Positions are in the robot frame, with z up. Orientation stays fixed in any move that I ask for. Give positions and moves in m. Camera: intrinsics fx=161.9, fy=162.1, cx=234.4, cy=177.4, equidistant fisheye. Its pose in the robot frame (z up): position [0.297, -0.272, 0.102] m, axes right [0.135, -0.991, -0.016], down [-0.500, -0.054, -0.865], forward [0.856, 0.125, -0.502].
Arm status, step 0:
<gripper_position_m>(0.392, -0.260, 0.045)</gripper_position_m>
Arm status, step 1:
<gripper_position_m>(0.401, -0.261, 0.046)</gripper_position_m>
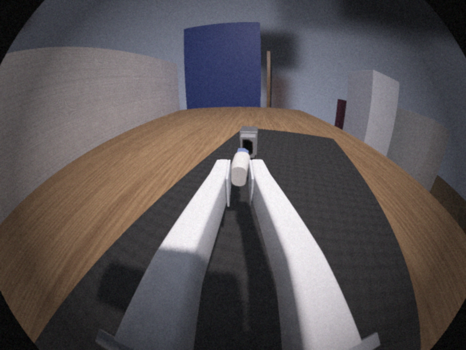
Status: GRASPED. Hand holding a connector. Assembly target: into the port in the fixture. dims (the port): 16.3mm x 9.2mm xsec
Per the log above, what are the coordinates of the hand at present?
(0.401, -0.261, 0.046)
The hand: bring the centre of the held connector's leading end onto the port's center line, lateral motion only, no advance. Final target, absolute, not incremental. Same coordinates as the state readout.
(0.401, -0.263, 0.046)
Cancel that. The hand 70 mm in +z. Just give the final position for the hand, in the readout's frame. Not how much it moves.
(0.401, -0.261, 0.116)
